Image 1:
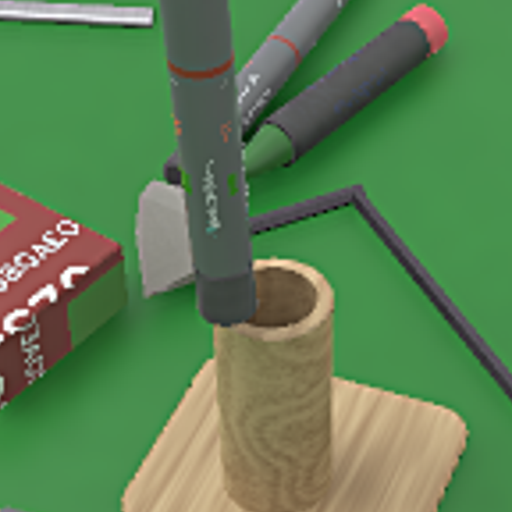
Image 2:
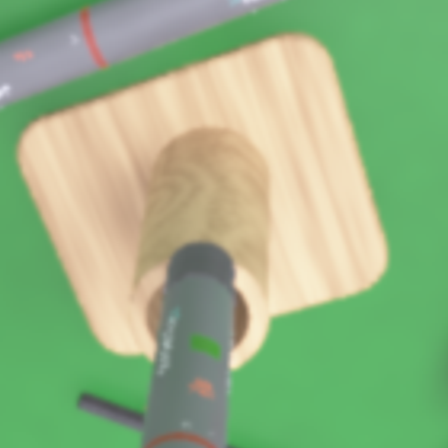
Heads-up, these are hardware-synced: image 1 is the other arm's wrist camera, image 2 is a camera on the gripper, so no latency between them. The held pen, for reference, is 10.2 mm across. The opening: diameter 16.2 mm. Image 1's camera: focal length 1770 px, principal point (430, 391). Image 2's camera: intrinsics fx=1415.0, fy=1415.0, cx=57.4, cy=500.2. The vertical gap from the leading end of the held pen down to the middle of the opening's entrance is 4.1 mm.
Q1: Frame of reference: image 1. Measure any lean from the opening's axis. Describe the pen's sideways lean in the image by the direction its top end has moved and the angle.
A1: Left, 2°

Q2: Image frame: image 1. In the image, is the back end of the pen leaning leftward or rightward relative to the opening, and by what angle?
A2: Leftward, 2°

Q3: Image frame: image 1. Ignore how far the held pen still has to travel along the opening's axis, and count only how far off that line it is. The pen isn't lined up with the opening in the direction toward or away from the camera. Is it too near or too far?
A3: Too near

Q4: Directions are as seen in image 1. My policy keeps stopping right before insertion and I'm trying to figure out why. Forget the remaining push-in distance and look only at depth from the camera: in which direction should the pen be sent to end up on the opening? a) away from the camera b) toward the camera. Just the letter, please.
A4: a

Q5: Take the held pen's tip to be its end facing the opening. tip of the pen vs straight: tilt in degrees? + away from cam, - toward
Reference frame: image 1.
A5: +3°

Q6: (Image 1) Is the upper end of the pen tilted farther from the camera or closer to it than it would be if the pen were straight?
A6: closer
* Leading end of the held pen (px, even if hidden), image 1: (228, 309)
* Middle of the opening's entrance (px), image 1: (272, 297)
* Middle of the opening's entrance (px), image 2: (197, 318)
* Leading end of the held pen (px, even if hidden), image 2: (201, 270)
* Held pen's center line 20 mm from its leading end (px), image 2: (195, 333)
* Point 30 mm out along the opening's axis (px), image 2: (187, 430)
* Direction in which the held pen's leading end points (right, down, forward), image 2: [0.13, -0.57, 0.82]
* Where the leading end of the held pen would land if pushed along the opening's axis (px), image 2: (202, 256)
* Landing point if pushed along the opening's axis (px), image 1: (229, 326)

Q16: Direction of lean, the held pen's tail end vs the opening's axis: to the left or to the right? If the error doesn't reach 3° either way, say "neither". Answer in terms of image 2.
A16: neither
